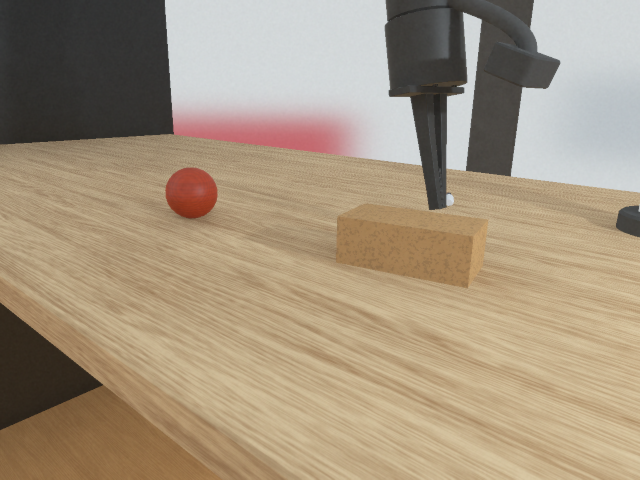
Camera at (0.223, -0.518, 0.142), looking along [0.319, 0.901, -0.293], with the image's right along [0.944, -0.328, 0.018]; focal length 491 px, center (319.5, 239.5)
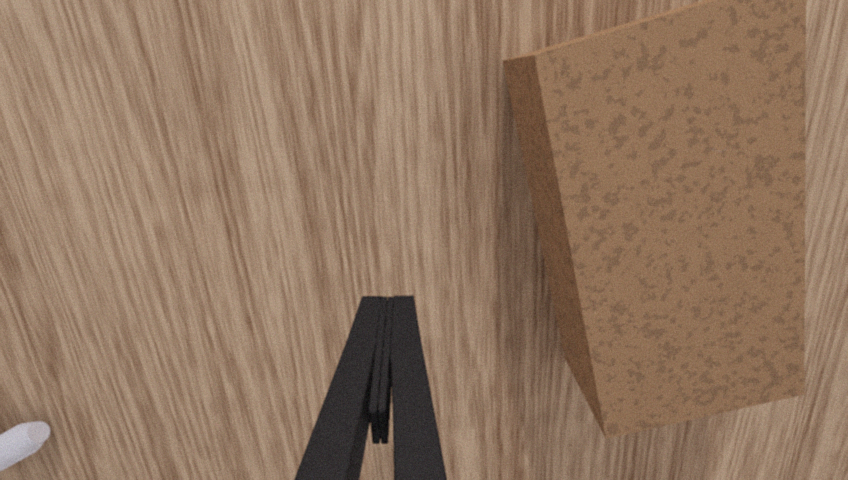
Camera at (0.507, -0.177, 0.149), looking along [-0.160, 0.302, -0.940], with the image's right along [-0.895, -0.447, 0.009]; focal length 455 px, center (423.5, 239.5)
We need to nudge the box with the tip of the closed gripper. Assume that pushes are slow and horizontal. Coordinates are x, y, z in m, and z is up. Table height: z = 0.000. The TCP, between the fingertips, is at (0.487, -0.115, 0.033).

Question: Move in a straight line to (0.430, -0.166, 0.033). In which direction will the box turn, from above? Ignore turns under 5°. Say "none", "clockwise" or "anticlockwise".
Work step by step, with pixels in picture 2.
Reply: The push goes from (388, 311) to (653, 246).
In picture 2, it goes mostly right.
The center of mass is at (649, 223). Projected to the push's height, it's at (670, 237).
The push's line passes through the center of mass.
Pushing right, through the center of mass, slides it with almost no turn.
Answer: none
